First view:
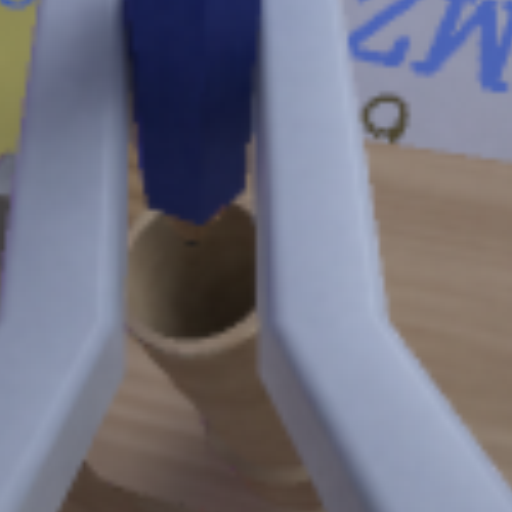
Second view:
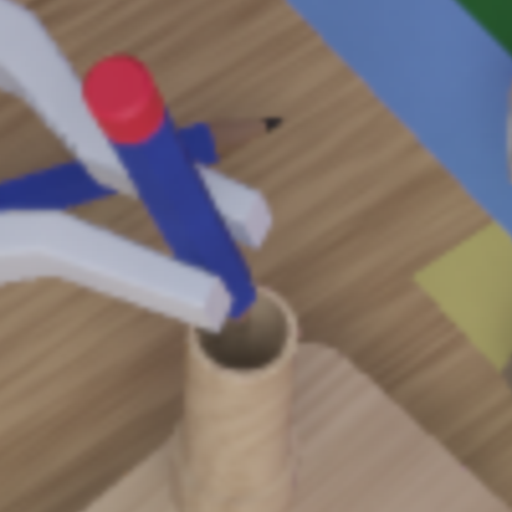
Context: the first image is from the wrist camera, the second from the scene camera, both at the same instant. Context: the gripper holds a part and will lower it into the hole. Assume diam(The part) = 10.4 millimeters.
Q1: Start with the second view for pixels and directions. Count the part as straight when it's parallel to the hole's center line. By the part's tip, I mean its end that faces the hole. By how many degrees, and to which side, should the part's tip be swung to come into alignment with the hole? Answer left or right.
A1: 11 degrees, left

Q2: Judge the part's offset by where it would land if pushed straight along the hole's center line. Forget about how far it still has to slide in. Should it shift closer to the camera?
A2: No

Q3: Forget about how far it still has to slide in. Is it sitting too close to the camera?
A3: Yes

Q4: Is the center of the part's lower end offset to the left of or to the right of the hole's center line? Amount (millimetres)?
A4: right, 0.3 mm

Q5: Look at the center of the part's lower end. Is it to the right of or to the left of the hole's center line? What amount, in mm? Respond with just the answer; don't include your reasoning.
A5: right, 0.3 mm

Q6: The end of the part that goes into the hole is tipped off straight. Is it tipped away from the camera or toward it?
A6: away

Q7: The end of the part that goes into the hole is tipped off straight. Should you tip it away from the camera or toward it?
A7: toward
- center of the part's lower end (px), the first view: (191, 242)
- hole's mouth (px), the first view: (197, 267)
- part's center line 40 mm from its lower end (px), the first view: (190, 43)
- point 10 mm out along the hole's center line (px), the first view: (168, 226)
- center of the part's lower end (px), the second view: (244, 321)
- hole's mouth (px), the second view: (242, 329)
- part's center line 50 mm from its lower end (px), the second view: (193, 227)
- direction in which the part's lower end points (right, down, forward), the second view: [0.19, 0.45, 0.87]
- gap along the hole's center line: 4.7 mm
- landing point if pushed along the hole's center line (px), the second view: (243, 334)
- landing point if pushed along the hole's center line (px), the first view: (204, 261)
